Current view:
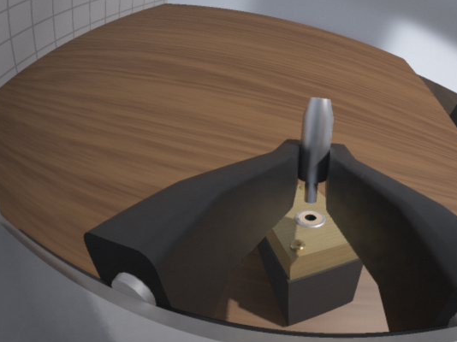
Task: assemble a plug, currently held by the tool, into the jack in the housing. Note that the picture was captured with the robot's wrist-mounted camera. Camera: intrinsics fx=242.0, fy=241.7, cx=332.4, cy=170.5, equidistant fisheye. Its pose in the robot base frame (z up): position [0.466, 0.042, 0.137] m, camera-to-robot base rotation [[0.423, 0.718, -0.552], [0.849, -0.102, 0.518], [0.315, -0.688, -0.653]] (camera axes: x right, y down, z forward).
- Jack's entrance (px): [310, 217]
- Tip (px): [310, 202]
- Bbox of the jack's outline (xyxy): [304, 214, 316, 221]
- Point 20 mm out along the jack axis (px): [314, 180]
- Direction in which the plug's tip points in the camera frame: [-0.11, 0.94, 0.32]
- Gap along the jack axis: 15.3 mm
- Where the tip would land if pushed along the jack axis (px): [307, 231]
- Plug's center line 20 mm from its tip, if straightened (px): [314, 157]
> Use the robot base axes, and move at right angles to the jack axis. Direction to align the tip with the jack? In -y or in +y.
+y
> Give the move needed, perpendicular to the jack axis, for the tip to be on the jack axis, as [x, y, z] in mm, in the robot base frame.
[-8.5, 6.2, -3.7]
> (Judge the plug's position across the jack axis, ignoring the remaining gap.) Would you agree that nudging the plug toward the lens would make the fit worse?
Yes
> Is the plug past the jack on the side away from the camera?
No
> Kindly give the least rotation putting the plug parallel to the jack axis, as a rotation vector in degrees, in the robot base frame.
[2, 3, 1]
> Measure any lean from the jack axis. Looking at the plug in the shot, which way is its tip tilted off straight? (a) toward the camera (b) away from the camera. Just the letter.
a
